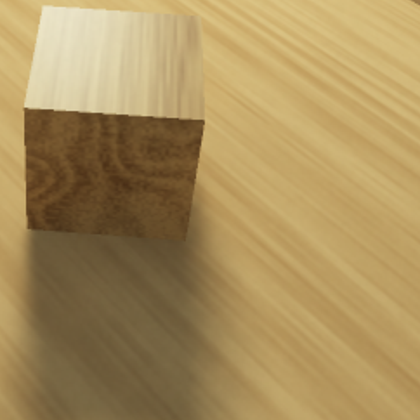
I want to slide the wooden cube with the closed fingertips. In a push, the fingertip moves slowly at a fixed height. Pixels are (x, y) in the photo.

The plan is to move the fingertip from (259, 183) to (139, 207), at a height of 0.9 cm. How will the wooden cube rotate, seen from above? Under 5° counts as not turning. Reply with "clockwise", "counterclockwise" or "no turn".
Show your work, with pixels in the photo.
In the photo, it goes mostly left.
The center of mass is at (114, 122). Projected to the push's height, it's at (111, 160).
The push's line passes below the center of mass.
Pushing left, below the center of mass, turns it clockwise.
Answer: clockwise
